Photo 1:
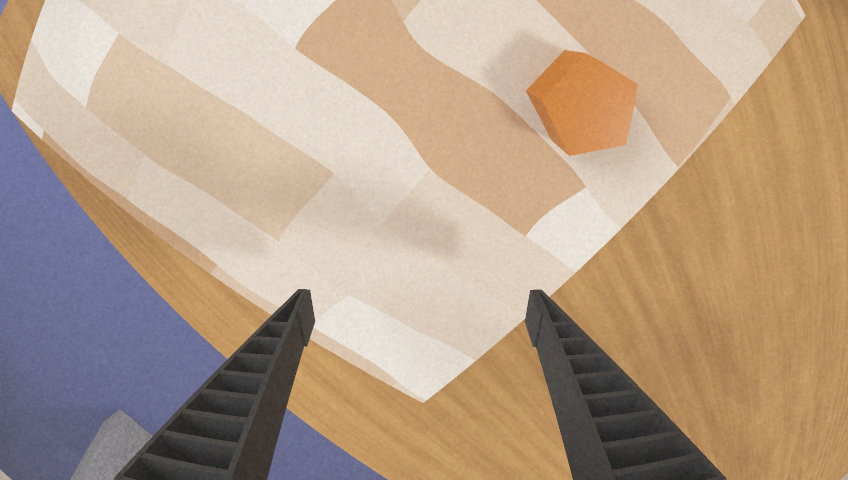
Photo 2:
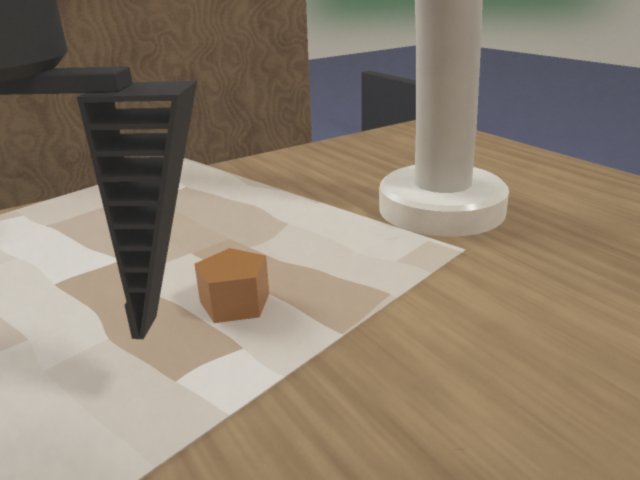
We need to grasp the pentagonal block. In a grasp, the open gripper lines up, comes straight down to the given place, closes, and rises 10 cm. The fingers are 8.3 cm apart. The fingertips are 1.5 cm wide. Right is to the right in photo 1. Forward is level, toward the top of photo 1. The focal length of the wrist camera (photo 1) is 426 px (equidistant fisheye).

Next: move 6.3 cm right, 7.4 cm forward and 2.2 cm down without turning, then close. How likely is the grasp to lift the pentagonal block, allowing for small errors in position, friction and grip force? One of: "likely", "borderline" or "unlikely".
likely

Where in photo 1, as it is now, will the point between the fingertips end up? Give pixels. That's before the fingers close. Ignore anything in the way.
(587, 103)

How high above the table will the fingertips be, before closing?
1.5 cm

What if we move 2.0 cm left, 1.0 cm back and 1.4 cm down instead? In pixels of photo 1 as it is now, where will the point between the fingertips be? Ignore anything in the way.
(373, 307)

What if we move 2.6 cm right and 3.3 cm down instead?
(477, 262)

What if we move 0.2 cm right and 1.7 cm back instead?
(424, 340)
